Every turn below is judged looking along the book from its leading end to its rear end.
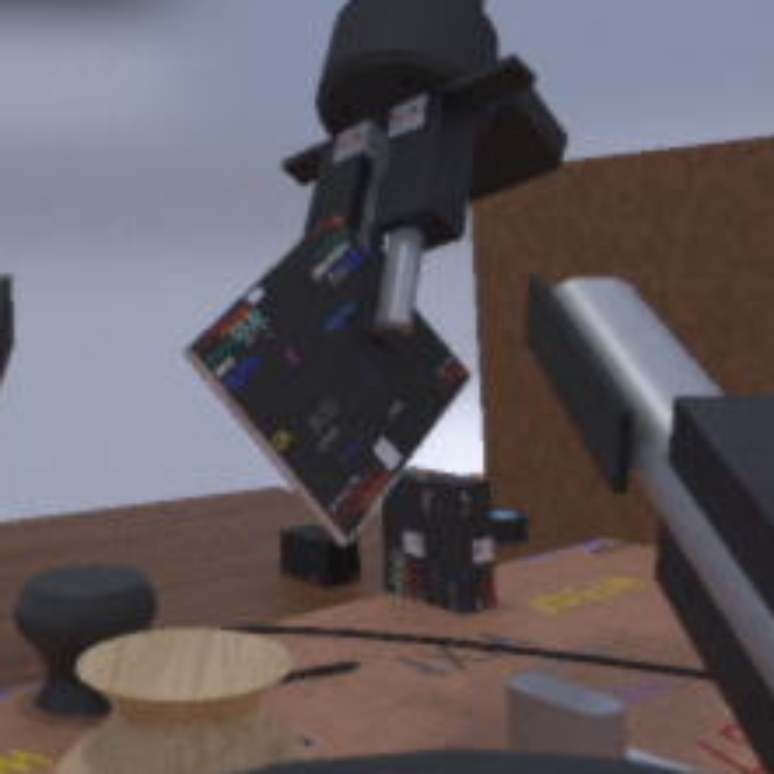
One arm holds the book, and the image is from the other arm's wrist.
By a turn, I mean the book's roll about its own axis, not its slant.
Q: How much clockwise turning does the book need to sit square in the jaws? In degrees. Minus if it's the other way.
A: +12
